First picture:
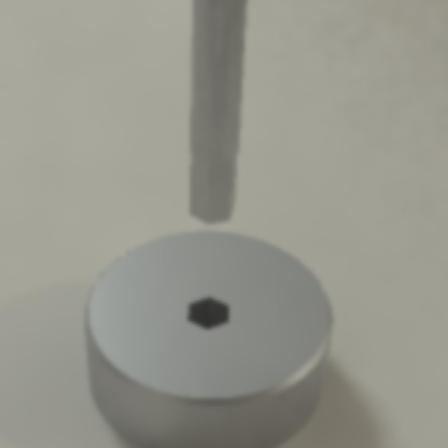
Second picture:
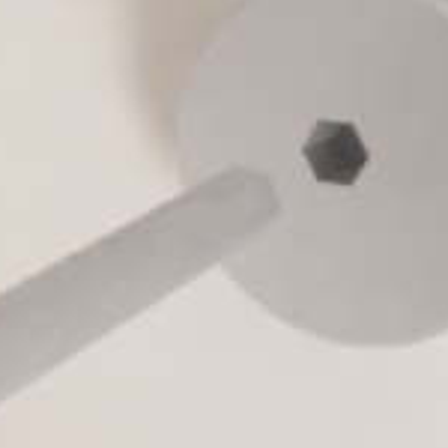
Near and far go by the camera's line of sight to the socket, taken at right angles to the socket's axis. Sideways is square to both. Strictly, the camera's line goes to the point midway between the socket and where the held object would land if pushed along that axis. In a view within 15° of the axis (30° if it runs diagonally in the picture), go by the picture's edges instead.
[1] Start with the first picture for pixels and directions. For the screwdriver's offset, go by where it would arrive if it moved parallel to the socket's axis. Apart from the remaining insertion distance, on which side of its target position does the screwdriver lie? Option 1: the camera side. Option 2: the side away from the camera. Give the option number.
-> 2
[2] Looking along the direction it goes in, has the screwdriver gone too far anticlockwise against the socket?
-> No
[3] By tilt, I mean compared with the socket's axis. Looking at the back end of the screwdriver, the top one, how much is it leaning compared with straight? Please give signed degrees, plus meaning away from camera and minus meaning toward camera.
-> +5°
